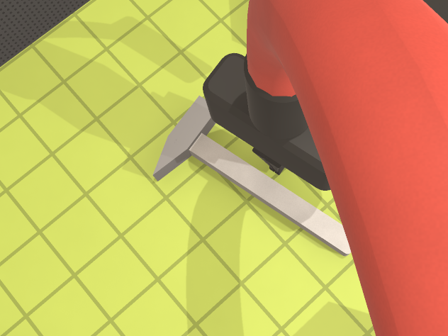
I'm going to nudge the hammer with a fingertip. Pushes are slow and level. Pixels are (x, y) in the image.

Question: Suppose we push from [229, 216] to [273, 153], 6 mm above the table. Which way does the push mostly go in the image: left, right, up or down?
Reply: up

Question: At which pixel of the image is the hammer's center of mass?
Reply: [198, 141]

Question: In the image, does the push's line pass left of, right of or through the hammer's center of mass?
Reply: Right of it

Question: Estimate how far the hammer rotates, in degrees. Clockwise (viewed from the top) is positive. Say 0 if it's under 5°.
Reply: -38
